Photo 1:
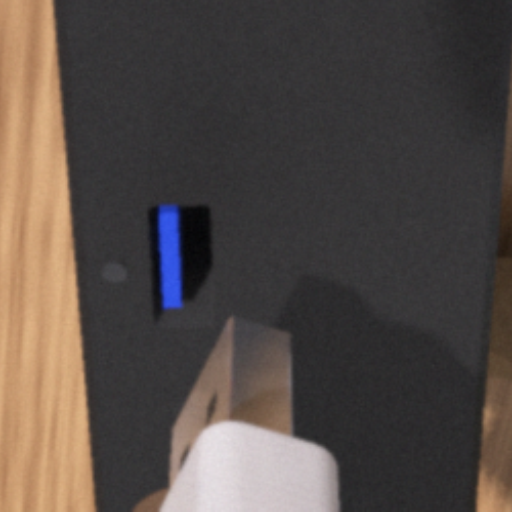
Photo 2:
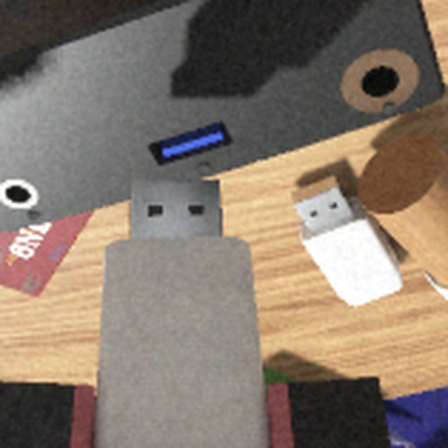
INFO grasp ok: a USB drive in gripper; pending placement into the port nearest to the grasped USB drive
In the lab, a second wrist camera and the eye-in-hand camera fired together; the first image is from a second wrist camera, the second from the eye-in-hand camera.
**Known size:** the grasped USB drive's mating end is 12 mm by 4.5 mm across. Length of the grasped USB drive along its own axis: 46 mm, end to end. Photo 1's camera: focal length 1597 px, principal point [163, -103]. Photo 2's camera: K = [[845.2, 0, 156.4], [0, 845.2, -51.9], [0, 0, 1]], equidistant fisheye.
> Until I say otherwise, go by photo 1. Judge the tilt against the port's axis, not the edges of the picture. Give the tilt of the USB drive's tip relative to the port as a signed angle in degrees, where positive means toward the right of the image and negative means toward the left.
+2.2°

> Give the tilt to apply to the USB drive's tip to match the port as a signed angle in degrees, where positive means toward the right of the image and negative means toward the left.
-2.2°

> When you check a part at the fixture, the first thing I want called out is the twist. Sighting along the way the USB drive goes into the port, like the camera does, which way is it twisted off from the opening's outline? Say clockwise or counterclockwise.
clockwise

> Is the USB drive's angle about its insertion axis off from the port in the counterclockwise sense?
No.

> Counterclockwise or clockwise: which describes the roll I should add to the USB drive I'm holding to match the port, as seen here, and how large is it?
Counterclockwise, 21.8°.

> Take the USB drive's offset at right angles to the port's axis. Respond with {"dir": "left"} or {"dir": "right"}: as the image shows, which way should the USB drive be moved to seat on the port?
{"dir": "left"}

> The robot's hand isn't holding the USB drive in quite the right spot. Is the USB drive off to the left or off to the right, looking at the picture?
It's off to the right.

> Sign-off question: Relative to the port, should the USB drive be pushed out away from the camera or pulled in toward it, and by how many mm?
Out away from the camera, 1 mm

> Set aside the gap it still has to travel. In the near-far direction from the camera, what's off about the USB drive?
It's too near the camera.

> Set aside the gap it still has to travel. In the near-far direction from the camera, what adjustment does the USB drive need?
Move it farther from the camera.
